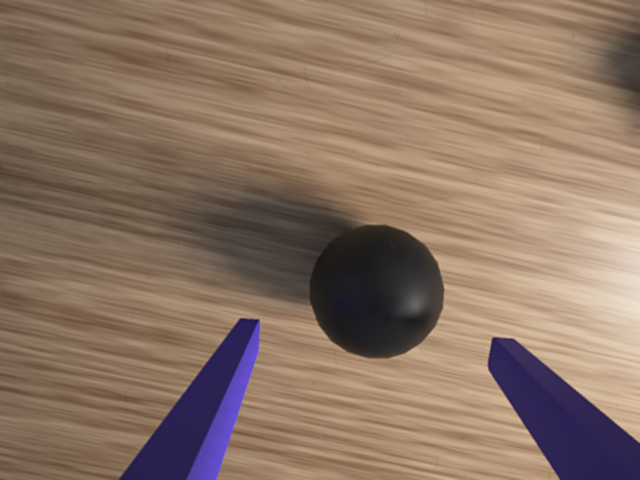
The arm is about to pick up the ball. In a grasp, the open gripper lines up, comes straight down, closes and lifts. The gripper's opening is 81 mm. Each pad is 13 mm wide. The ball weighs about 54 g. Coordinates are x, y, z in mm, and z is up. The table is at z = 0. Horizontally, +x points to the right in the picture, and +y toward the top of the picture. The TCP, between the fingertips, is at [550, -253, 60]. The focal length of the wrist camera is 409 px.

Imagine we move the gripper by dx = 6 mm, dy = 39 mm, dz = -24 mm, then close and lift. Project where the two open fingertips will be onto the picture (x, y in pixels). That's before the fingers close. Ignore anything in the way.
[281, 213] and [490, 228]

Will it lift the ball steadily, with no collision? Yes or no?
No
